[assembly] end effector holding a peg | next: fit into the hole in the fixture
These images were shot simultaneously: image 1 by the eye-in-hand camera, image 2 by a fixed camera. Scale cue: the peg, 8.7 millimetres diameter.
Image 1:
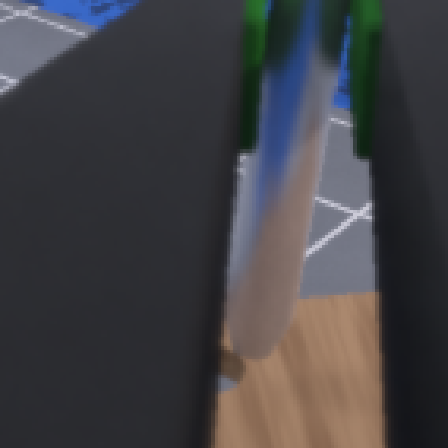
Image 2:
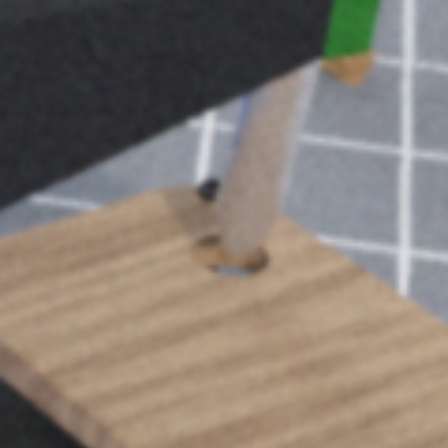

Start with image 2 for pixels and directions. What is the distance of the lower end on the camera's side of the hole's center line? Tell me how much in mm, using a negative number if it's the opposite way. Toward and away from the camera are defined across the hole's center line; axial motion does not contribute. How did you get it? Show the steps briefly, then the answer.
Image 2: lower end at (238, 243), hole at (230, 255)
Image 1: lower end at (252, 347), hole at (202, 368)
Let g be the gap along the axis, d the offset away from image 2's camera, and s the offset to the right in image 2
s ≈ 0.9 mm
In image 2 it looks 1.7 mm out along the axis: 0.86 g + 0.51 d = 1.7
In image 1 it looks 6.2 mm across the axis (right is positive): -0.77 d + 0.64 s = 6.2
Solving: g = 6.3 mm, d = -7.3 mm
Answer: 7.3
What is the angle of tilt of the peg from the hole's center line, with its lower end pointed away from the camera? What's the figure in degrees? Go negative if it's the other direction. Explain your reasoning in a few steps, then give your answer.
If it were straight, the peg would be seen about 59° from end-on
It's seen about 54° from end-on
Its tail end leans 59 - 54 = 5° toward the camera, so its lower end points away from the camera
Answer: 5
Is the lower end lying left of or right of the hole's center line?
right
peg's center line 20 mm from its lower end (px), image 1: (275, 211)
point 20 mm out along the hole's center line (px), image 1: (201, 238)
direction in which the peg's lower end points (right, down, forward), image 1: [-0.15, 0.94, 0.31]
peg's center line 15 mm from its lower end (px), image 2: (261, 155)
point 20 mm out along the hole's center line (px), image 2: (250, 131)
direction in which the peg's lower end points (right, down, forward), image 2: [-0.07, 0.78, 0.62]
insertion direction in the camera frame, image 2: [-0.02, 0.85, 0.53]
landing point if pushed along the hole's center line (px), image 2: (231, 282)
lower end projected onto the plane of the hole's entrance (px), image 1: (252, 387)
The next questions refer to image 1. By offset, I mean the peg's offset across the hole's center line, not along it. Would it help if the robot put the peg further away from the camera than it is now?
Yes
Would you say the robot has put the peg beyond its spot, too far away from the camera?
No
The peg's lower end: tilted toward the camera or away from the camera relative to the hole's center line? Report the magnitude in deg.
0°
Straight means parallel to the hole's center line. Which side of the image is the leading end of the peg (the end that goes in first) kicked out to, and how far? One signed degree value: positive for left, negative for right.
7°
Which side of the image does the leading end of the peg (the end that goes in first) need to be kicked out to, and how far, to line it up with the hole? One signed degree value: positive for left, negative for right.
-7°
